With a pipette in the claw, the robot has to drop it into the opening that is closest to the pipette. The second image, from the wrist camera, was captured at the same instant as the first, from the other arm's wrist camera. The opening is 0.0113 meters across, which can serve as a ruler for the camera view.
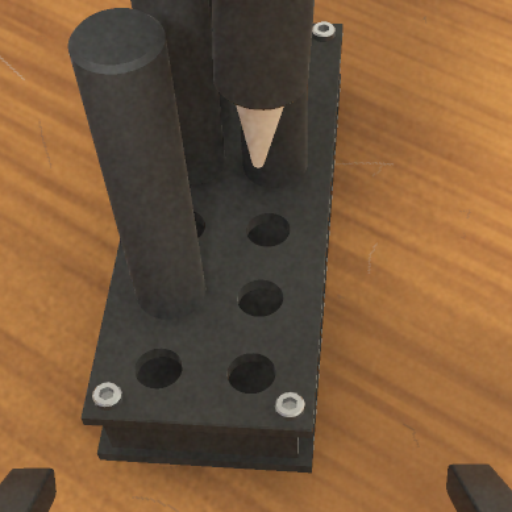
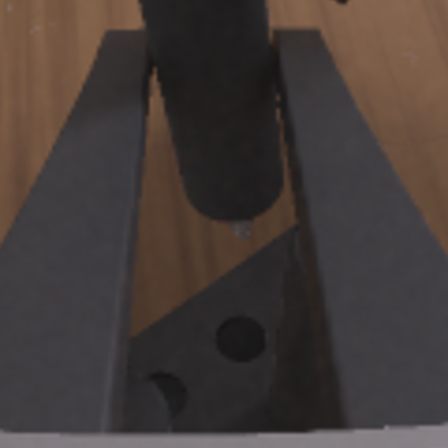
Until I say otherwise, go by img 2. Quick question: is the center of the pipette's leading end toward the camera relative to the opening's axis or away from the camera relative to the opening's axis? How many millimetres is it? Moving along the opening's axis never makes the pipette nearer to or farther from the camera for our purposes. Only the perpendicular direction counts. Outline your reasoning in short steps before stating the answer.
Img 2: tip at (243, 234), opening at (241, 338)
Img 1: tip at (258, 164), opening at (260, 298)
Let g be the gap along the axis, d the offset away from img 2's camera, and s the offset to the right in img 2
s ≈ -0.7 mm
In img 2 it looks 19.1 mm out along the axis: 0.42 g + 0.91 d = 19.1
In img 1 it looks 25.9 mm out along the axis: 0.63 g - 0.6 d - 0.49 s = 25.9
Solving: g = 42.1 mm, d = 1.6 mm
So: 1.6 mm away
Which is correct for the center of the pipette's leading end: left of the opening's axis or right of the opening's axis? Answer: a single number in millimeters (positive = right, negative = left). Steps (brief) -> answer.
Tip at (243, 234), opening at (241, 338)
Gap along the axis ≈ 42.3 mm
Pushed straight in, it lands at (238, 332)
Its miss has a component of 3.3 px left
Scale that way ≈ 4.61 px/mm
Offset = 3.3 / 4.61 = 0.7 mm
So: -0.7
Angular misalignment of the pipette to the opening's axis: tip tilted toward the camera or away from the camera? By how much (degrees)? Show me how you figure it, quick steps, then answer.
If it were straight, the pipette would be seen about 31° from end-on
It's seen about 31° from end-on
Its back end leans 31 - 31 = 0°
So: 0 degrees
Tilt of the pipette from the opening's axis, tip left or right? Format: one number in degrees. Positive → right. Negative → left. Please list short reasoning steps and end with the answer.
Tip at (243, 234)
50 mm back along its center line: (212, 55)
If it were straight, that would be at (251, 53)
The difference has a component of 38.6 px left
At about 7.04 px/mm, that's 38.6 / 7.04 = 5.5 mm
Its back end leans asin(5.5 / 50) = 6° that way, so its tip points right
So: 6
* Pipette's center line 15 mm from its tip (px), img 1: (260, 95)
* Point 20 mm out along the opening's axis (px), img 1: (255, 240)
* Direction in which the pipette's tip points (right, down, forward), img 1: [-0.03, 0.52, 0.85]
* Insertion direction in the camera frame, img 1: [0.04, 0.45, 0.89]
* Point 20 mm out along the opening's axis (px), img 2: (243, 297)
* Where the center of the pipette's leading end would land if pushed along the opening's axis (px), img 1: (266, 299)
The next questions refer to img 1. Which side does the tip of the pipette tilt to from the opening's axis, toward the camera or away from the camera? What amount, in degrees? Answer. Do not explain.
4 degrees toward
